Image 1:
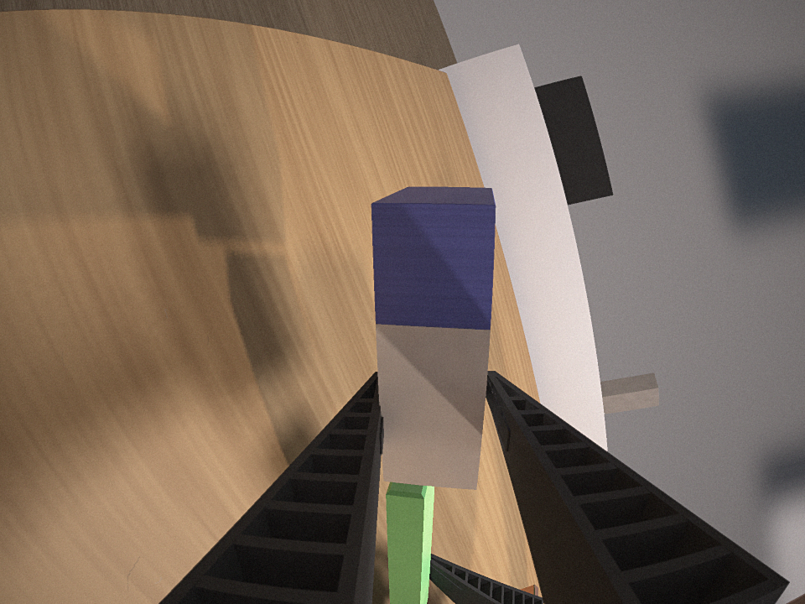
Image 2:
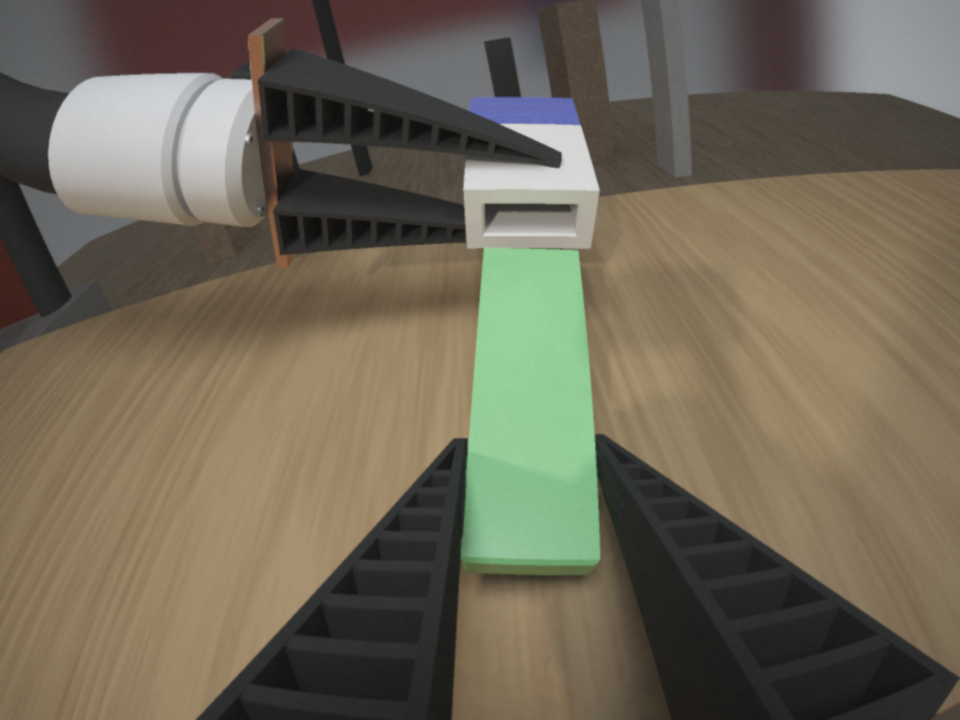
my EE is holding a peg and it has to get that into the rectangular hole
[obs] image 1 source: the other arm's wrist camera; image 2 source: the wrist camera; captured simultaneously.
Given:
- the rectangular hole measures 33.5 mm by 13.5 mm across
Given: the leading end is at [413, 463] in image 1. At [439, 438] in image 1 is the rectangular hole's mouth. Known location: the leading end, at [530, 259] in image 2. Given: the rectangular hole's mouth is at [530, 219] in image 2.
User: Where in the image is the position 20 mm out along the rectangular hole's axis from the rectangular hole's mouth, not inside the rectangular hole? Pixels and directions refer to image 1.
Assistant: [437, 481]
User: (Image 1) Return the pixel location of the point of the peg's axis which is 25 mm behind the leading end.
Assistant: [412, 513]
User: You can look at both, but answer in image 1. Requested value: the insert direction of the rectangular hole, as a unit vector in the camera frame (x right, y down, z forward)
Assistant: [-0.02, -0.95, -0.33]
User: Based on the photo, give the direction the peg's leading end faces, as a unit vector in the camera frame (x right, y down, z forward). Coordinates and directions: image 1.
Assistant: [0.00, -0.96, -0.29]
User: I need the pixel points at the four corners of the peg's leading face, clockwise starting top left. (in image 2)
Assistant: [487, 248], [574, 250], [571, 271], [488, 268]
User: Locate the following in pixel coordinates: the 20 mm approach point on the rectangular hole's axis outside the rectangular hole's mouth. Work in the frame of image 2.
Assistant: [533, 256]
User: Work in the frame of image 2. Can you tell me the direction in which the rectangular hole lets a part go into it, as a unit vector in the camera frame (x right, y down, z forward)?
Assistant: [0.01, -0.79, 0.61]
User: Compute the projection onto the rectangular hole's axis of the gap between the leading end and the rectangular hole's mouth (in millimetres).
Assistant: 12.1 mm
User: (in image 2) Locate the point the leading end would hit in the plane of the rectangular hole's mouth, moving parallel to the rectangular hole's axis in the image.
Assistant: [528, 238]
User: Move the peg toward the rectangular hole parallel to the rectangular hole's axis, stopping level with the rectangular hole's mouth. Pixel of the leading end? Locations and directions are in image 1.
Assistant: [413, 436]
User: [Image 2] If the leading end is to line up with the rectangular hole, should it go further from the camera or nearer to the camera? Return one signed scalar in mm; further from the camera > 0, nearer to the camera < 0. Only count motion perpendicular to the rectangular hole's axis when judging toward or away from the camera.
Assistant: -8.5
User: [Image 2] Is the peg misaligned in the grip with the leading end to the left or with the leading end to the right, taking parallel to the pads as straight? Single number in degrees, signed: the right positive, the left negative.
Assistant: +4
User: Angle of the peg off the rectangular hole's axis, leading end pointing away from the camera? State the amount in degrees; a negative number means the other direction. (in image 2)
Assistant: 0
